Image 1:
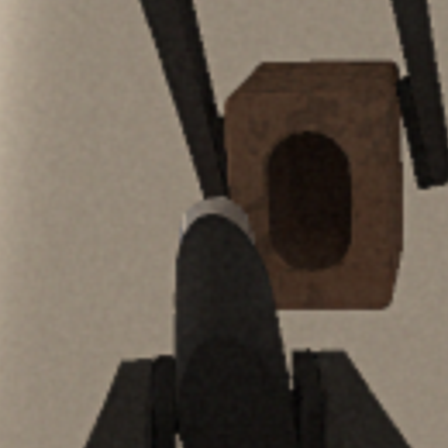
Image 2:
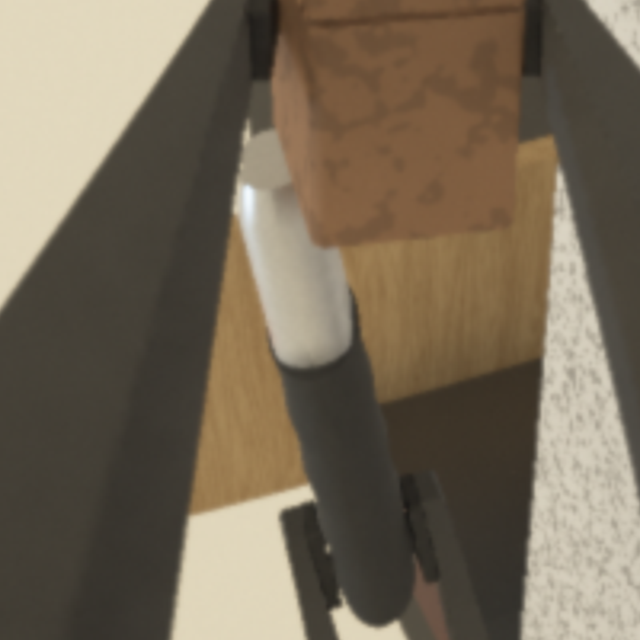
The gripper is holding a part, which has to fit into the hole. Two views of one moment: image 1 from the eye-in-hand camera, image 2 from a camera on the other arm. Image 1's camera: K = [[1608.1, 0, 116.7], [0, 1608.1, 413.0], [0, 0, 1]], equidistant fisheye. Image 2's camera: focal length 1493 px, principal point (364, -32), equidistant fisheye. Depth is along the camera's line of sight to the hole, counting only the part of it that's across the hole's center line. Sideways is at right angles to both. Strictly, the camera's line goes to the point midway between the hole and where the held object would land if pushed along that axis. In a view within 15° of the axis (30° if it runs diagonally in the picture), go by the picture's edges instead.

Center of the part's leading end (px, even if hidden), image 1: (221, 254)
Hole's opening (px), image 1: (309, 203)
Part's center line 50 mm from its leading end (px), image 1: (232, 364)
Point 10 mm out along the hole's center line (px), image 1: (301, 220)
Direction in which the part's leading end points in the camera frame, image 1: [0.04, -0.34, 0.94]
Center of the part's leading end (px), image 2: (271, 158)
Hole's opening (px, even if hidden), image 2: (386, 170)
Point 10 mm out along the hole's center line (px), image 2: (385, 242)
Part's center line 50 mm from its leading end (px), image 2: (348, 461)
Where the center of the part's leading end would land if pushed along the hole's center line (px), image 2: (271, 151)
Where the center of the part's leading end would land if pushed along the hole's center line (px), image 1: (222, 252)
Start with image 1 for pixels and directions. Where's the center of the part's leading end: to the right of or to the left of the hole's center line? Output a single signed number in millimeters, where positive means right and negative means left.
-7.2
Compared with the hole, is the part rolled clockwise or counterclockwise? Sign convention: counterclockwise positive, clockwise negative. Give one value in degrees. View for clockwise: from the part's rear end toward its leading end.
10
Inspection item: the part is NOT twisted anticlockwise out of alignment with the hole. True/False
False
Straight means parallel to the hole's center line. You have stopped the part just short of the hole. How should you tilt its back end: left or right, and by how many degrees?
Left, 9°
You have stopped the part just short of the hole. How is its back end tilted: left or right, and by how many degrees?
Right, 9°
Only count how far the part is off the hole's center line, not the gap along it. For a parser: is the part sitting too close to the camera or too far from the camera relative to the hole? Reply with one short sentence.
It is too far from the camera.
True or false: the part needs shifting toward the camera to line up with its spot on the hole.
True
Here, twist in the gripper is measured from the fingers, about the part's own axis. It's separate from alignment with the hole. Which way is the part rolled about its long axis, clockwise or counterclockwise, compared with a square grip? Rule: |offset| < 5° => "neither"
Counterclockwise
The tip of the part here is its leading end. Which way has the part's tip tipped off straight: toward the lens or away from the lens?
Away from the lens, by 6°.
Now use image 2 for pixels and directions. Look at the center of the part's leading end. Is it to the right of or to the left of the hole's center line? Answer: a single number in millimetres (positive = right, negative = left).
-13.5
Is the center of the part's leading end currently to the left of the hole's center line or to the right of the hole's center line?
Left
